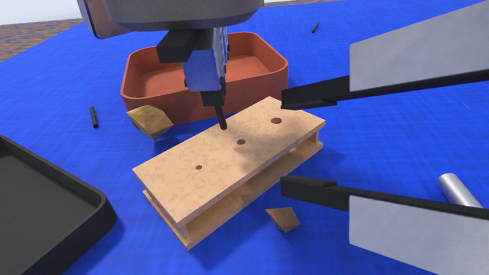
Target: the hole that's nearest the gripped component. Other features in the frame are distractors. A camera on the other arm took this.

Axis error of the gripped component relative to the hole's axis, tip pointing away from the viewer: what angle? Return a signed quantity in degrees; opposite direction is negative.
-2
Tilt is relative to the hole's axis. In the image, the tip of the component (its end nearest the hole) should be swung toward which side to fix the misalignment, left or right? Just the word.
left
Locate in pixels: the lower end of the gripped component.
x=224, y=129
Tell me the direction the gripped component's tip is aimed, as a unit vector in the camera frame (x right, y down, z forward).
[0.19, 0.80, 0.57]
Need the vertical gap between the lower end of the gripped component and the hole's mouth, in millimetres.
12.3
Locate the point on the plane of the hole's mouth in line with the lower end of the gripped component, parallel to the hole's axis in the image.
x=226, y=144
